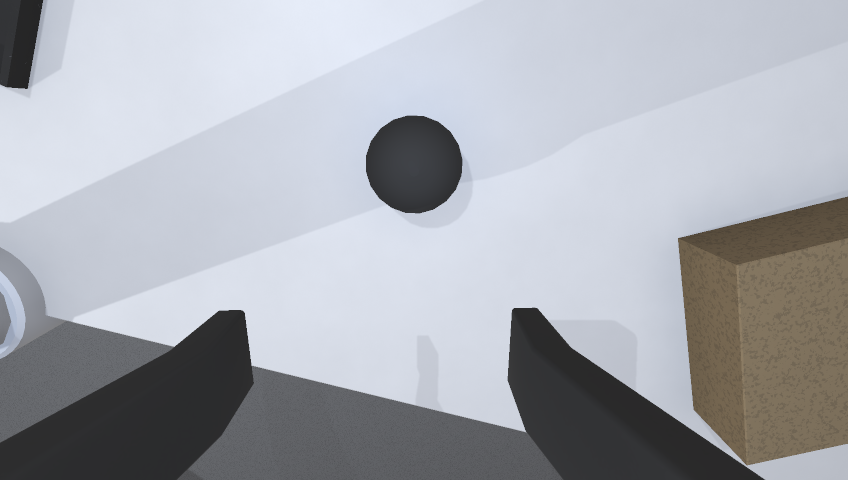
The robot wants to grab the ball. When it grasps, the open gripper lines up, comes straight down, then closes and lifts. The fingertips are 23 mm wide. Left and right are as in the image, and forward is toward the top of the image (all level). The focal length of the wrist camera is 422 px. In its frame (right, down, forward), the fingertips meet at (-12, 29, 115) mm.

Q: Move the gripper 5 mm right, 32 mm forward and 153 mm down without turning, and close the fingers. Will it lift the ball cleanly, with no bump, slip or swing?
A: Yes.

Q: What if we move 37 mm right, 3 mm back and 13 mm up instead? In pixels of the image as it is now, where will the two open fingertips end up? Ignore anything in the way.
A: (381, 384) and (666, 381)

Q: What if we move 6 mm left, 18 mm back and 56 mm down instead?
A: (292, 315) and (464, 314)

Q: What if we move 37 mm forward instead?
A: (232, 217) and (517, 216)

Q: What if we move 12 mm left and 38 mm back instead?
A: (224, 463) and (463, 460)

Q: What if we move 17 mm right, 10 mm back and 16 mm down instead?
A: (327, 349) and (551, 347)

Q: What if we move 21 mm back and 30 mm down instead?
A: (287, 357) and (488, 355)
